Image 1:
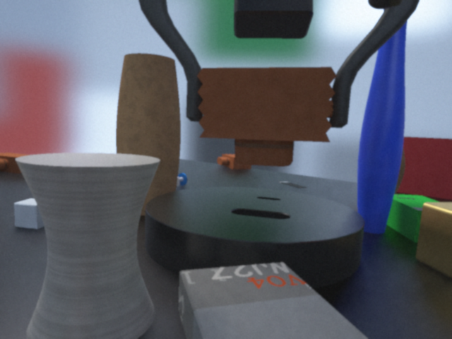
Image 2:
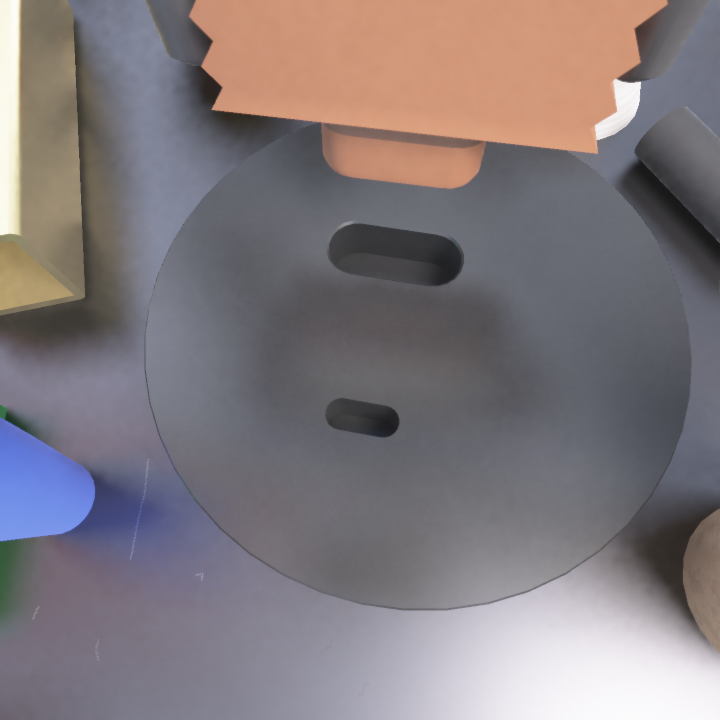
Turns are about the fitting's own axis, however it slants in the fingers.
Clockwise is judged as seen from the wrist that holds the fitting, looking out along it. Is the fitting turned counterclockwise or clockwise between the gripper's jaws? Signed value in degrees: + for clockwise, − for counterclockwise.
4
